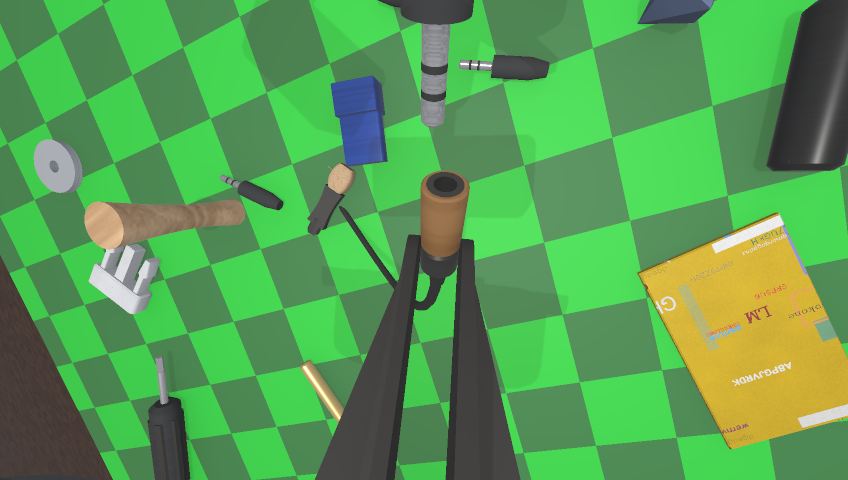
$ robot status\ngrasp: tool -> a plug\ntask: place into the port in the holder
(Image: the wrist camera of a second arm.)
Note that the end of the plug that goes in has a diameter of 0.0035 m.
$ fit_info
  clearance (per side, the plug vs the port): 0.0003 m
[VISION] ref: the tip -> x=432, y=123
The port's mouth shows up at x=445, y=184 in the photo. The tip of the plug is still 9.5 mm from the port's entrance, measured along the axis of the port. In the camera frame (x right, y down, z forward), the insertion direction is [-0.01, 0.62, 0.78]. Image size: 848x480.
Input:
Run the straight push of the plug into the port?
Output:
Not yet. Move the plug 2.7 mm right and 2.6 mm closer to the camera. Then slide it straight in.
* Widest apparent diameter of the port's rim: 24 px
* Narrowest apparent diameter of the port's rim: 16 px
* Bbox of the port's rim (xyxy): [433, 176, 457, 192]
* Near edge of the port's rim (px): x=445, y=192
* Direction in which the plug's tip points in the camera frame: [-0.01, 0.62, 0.78]
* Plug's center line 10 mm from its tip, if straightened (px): x=435, y=50
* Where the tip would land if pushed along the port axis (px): x=430, y=173
